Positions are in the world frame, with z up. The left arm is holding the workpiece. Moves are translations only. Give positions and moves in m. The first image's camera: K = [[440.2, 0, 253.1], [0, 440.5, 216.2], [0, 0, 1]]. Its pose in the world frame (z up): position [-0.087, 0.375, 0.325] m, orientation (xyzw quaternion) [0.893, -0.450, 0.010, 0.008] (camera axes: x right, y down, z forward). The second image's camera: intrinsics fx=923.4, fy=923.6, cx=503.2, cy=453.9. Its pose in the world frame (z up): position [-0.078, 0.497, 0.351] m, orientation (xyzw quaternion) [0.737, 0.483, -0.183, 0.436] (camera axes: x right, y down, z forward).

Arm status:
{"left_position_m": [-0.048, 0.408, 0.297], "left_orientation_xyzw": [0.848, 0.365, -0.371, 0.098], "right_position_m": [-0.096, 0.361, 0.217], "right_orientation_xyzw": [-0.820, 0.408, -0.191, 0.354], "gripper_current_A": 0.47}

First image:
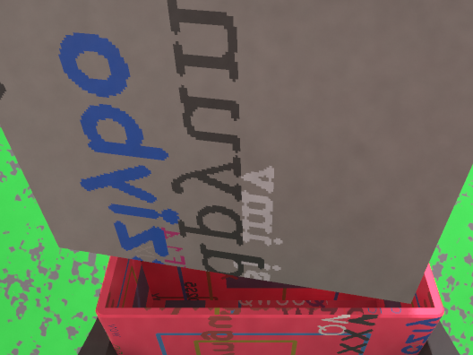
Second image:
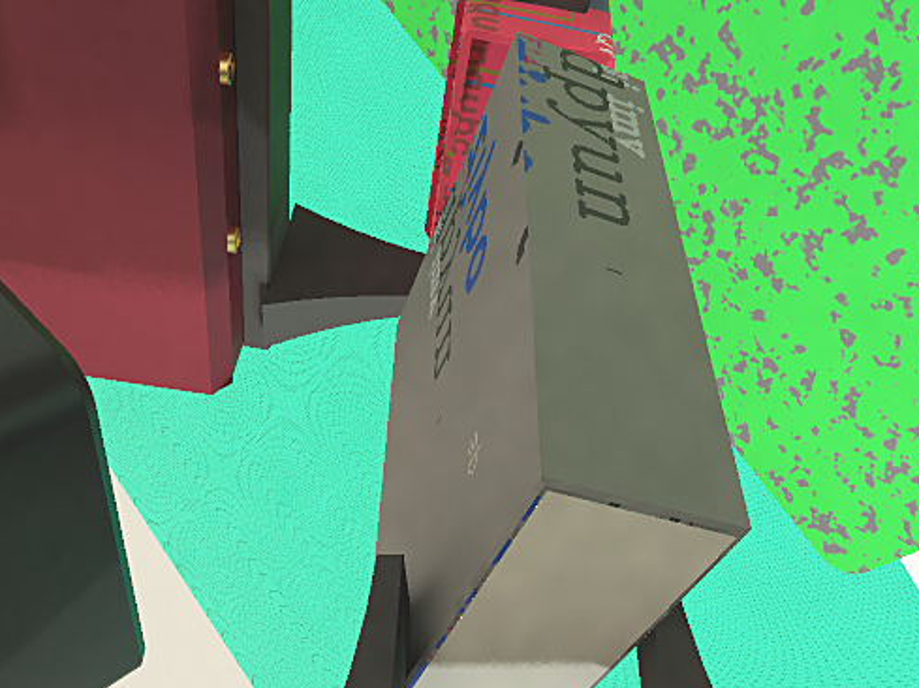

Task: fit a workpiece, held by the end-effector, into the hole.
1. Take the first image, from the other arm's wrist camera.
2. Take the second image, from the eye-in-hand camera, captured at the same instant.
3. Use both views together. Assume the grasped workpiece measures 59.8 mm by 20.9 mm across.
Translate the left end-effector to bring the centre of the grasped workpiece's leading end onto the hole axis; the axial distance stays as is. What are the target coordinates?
[-0.044, 0.404, 0.297]
